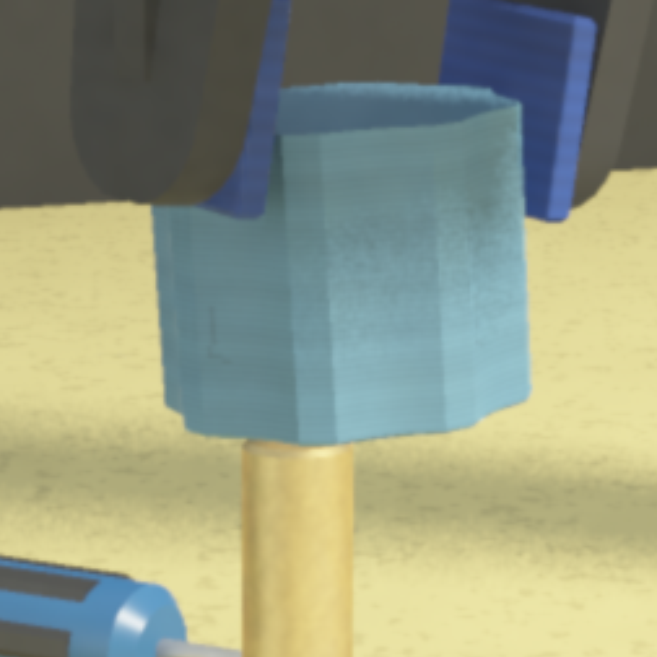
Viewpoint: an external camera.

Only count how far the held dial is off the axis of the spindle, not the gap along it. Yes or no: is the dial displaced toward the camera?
Yes
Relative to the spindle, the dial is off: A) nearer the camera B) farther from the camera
A
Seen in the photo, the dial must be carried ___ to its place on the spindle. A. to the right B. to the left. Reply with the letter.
B
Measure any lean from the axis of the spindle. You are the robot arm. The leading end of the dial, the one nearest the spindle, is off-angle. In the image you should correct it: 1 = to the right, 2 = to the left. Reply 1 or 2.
2
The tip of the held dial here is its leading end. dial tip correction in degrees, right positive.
-3
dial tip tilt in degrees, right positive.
3
